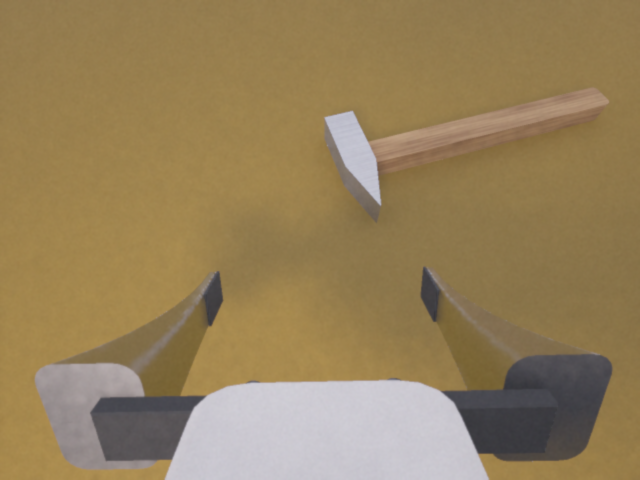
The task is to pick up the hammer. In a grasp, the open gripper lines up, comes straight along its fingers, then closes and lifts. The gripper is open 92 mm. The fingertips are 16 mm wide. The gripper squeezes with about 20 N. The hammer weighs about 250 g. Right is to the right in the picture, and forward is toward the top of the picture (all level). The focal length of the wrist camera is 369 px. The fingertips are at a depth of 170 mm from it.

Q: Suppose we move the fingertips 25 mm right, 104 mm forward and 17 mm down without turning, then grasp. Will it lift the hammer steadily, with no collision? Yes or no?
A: No

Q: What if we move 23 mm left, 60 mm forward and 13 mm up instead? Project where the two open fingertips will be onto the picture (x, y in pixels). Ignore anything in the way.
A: [185, 165] and [367, 161]

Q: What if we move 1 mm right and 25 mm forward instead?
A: [229, 238] and [416, 234]

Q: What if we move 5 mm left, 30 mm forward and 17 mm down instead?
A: [227, 245] and [398, 242]

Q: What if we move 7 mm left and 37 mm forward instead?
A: [217, 217] and [398, 213]

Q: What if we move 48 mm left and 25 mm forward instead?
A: [131, 238] and [317, 235]

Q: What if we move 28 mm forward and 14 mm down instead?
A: [234, 245] and [408, 242]

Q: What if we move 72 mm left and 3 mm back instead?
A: [64, 292] and [264, 288]
